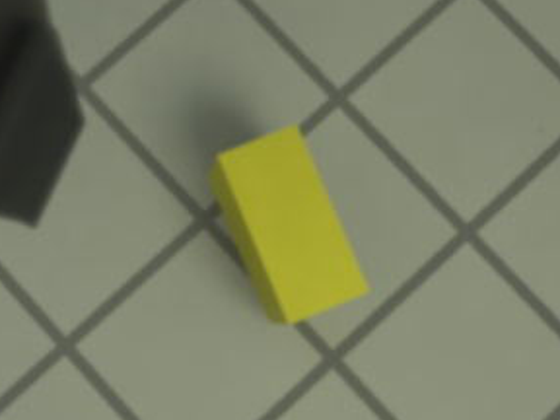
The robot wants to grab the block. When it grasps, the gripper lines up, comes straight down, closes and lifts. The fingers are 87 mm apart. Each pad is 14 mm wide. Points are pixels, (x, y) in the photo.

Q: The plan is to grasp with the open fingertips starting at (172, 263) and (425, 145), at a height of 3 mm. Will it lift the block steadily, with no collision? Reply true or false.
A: true
